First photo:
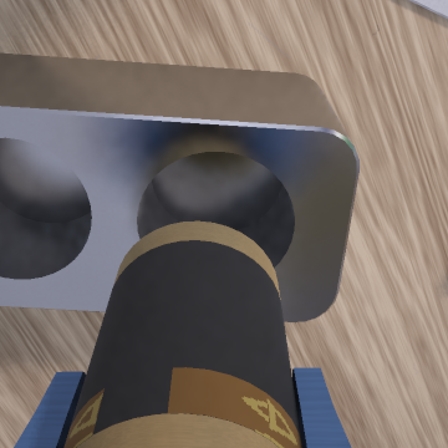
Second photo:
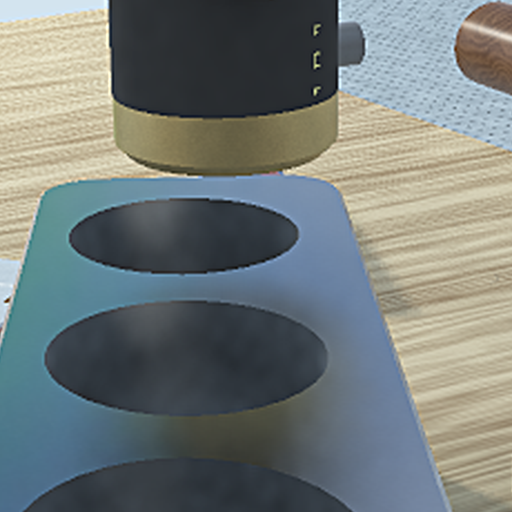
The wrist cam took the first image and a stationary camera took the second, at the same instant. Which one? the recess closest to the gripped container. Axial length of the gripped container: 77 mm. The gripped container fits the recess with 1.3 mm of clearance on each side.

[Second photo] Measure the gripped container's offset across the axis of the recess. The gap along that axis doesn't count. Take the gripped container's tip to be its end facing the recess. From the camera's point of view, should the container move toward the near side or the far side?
Toward the far side.
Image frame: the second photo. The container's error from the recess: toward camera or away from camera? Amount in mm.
Toward camera, 3.4 mm.
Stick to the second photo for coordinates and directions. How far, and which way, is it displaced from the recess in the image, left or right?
7.2 mm right
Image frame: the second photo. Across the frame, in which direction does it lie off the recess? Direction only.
right
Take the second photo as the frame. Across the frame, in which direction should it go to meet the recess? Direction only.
left
